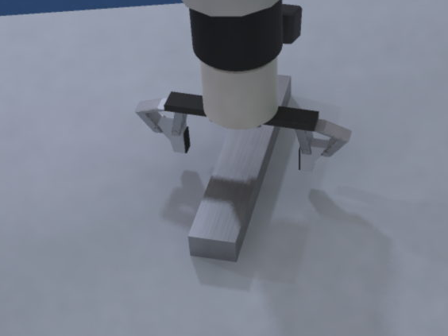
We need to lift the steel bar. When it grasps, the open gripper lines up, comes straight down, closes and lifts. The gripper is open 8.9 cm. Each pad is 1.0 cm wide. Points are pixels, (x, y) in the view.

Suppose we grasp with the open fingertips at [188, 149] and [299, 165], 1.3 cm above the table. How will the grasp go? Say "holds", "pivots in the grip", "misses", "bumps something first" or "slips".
holds
